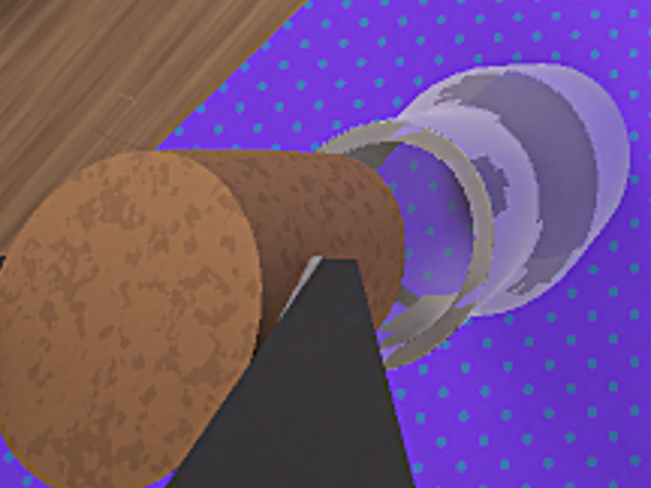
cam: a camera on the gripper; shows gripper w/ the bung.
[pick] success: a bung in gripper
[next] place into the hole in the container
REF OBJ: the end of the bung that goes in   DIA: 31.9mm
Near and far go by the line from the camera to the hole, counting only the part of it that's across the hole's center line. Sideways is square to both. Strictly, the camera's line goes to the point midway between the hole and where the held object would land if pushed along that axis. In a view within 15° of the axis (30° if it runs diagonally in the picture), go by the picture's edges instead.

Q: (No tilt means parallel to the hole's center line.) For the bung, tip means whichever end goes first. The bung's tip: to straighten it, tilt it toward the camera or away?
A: Away, by 8°.
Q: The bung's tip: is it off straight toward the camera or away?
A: Toward, by 8°.
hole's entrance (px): [379, 242]
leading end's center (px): [315, 257]
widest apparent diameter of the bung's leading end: 218 px
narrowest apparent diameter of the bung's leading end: 175 px
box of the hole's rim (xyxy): [283, 142, 473, 349]
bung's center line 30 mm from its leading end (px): [165, 301]
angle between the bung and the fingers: 38°
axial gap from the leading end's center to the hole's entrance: 26.0 mm
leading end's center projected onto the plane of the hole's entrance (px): [380, 226]
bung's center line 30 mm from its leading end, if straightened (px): [203, 310]
